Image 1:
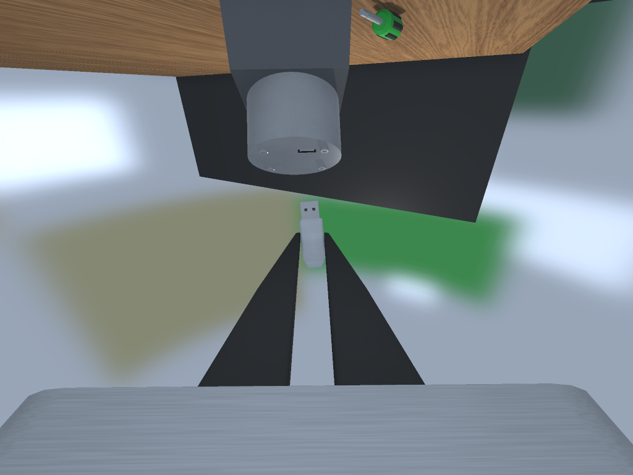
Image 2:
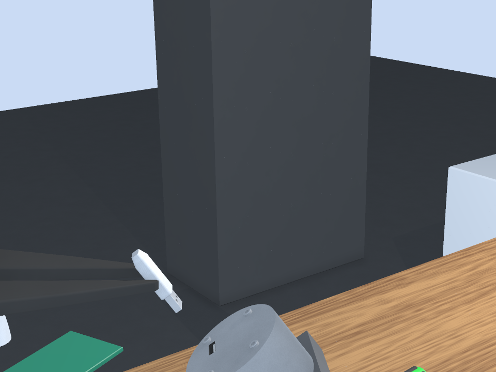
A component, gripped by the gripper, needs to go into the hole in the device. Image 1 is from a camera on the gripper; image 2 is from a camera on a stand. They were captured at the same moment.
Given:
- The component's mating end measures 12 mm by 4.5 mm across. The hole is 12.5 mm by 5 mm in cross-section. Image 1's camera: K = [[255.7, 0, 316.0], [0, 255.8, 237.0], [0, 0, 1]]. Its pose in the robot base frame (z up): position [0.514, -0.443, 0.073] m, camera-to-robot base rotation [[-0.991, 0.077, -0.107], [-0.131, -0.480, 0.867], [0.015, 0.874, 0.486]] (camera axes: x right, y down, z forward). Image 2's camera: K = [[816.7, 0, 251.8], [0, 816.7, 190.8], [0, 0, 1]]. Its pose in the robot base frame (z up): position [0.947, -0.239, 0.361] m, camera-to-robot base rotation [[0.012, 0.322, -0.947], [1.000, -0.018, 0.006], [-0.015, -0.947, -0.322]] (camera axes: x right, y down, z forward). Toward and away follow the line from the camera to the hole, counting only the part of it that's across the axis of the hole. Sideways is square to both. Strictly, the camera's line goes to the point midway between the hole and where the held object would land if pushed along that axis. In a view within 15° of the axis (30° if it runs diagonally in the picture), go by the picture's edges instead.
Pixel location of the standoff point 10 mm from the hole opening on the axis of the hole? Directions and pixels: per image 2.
(202, 336)
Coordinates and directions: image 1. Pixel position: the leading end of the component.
(309, 201)
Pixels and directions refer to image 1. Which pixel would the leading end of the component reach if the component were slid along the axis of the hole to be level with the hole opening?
(307, 151)
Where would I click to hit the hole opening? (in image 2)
(212, 348)
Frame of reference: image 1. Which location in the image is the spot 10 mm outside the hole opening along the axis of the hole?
(307, 165)
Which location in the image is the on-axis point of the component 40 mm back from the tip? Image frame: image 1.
(314, 261)
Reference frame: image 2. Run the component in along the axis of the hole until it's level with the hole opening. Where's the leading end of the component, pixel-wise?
(213, 347)
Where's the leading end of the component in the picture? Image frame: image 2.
(179, 307)
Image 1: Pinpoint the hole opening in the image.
(306, 151)
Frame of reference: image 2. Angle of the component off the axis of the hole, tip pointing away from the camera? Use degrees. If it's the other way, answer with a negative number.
-3
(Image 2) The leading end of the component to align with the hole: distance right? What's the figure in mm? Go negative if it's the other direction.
-1
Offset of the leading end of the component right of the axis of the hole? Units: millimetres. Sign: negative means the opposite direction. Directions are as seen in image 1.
0
